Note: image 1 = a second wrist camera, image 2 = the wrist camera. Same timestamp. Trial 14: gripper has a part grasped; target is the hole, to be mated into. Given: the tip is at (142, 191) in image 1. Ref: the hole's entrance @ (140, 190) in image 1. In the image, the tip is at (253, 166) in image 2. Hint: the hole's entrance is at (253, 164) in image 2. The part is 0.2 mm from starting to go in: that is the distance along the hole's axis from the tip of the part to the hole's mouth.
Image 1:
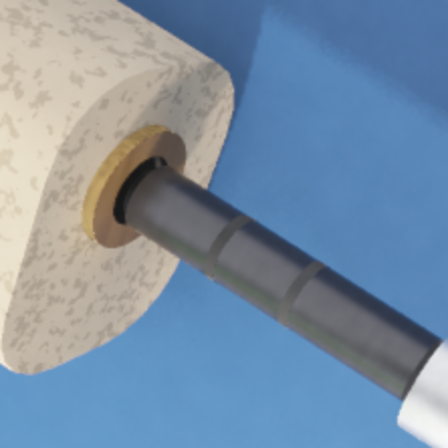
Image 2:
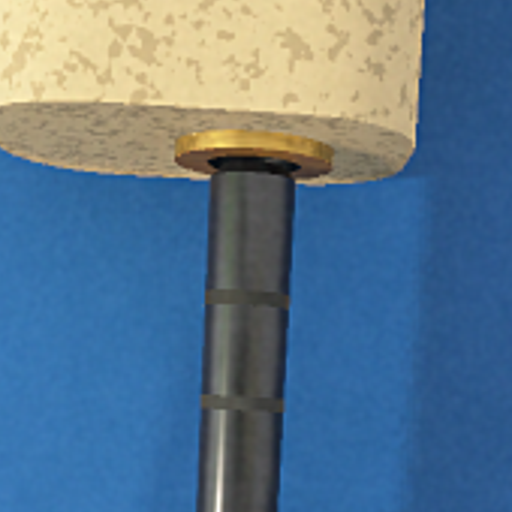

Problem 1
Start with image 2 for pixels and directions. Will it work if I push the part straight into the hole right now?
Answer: Yes. It's lined up and straight, so guide it straight in.
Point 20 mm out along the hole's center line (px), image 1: (332, 312)
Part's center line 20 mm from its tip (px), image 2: (240, 443)
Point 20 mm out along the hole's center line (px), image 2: (241, 441)
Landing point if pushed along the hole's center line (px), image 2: (253, 164)
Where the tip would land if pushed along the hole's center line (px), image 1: (140, 190)
